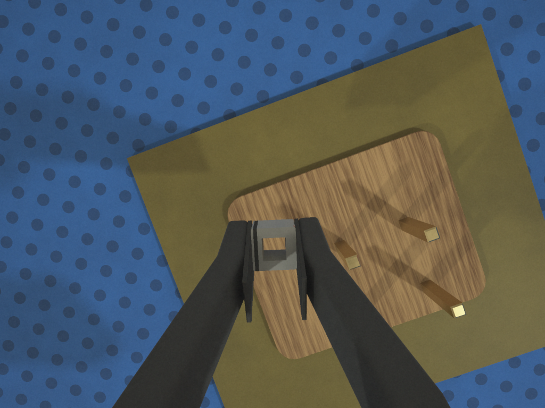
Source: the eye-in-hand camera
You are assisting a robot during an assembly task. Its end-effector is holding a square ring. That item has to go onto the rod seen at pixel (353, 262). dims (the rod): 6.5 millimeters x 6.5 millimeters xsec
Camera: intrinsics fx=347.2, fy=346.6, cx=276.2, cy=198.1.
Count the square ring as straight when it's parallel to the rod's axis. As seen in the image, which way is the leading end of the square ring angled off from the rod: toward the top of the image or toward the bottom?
top

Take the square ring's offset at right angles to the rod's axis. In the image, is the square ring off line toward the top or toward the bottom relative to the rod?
Toward the top

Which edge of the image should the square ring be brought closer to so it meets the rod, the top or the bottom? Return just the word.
bottom

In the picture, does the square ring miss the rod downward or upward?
It misses upward in the picture.

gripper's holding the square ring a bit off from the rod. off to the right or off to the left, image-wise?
to the left

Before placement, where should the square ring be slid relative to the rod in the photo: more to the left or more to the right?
It should be slid more to the right.

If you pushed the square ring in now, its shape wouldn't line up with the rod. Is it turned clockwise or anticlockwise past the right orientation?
It's turned clockwise past it.
